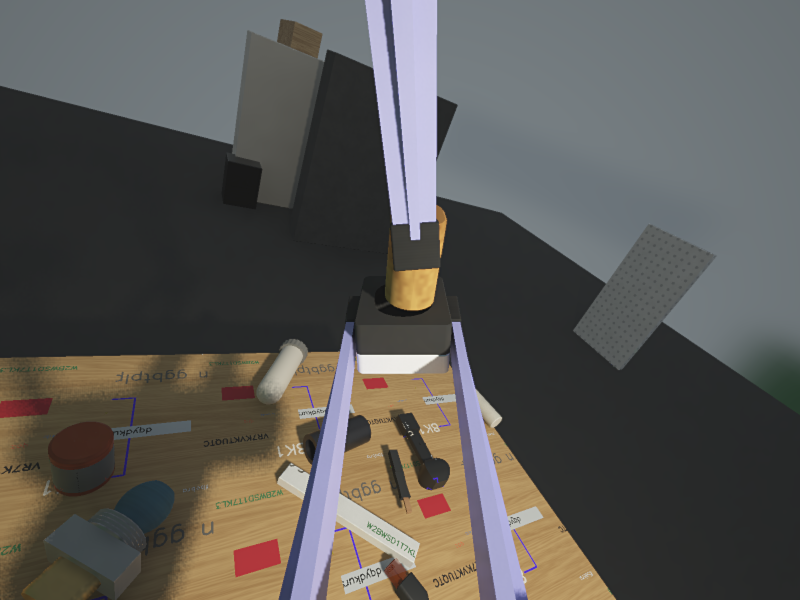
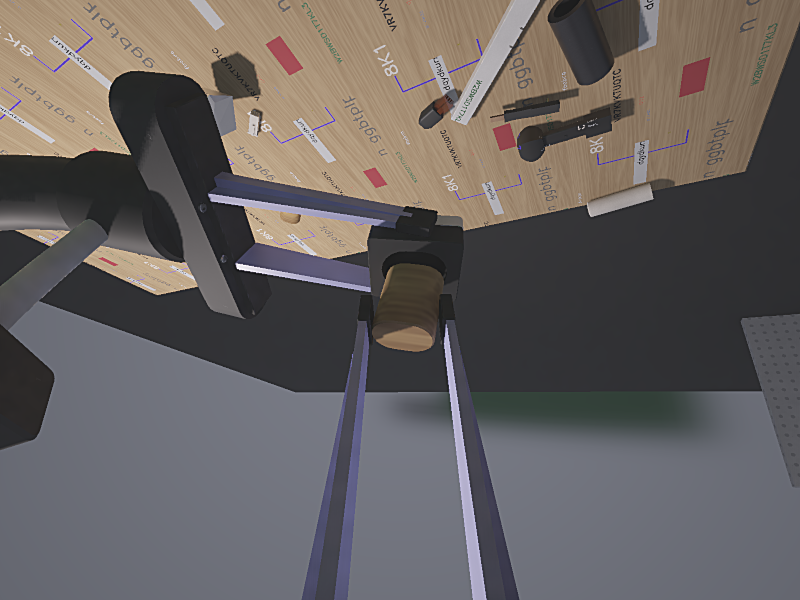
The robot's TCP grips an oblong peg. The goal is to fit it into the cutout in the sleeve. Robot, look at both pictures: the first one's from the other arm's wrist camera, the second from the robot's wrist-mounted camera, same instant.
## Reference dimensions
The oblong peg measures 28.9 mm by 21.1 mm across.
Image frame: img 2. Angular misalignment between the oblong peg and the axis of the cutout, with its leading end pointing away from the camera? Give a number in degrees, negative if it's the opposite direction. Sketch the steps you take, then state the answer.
Leading end at (415, 278)
30 mm back along its center line: (404, 325)
If it were straight, that would be at (410, 321)
The difference has a component of 4.4 px further from the camera
At about 1.5 px/mm, that's 4.4 / 1.5 = 2.9 mm
Its back end leans asin(2.9 / 30) = 6° that way, so its leading end points nearer to the camera
=> -6

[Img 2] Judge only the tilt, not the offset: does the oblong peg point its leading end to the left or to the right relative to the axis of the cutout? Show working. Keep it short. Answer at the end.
Leading end at (415, 278)
30 mm back along its center line: (404, 325)
If it were straight, that would be at (410, 321)
The difference has a component of 5.7 px to the left
At about 2.22 px/mm, that's 5.7 / 2.22 = 2.6 mm
Its back end leans asin(2.6 / 30) = 5° that way, so its leading end points to the right
=> Right

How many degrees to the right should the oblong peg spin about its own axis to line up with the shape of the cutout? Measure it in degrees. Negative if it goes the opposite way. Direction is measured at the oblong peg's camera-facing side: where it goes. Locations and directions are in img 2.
1

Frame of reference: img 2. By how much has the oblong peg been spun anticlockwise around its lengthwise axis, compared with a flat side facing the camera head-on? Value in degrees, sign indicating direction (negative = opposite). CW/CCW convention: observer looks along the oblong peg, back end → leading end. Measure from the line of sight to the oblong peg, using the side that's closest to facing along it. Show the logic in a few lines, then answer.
Across its leading end, its midline runs from (389, 275) to (442, 281)
Square to the camera, that would run from (389, 272) to (441, 284)
So it's rolled about 9° anticlockwise
=> 9

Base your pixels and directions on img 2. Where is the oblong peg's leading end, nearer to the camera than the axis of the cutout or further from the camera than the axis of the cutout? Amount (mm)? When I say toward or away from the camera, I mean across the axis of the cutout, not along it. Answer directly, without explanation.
2.5 mm further
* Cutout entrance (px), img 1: (403, 297)
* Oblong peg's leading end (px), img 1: (409, 292)
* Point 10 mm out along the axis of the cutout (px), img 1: (403, 276)
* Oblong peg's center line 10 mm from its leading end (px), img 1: (411, 272)
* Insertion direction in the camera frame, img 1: [0.00, 0.88, 0.48]
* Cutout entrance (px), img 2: (414, 271)
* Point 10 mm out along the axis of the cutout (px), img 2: (412, 285)
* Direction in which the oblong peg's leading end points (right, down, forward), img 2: [0.18, -0.75, 0.64]
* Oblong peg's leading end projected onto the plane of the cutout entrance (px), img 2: (415, 276)
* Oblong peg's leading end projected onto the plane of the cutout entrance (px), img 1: (408, 296)

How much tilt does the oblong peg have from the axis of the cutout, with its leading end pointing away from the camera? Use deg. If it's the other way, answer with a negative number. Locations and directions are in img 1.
5

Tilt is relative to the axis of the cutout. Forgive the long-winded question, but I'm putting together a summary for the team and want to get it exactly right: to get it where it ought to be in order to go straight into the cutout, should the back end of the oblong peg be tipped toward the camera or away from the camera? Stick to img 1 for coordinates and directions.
Away
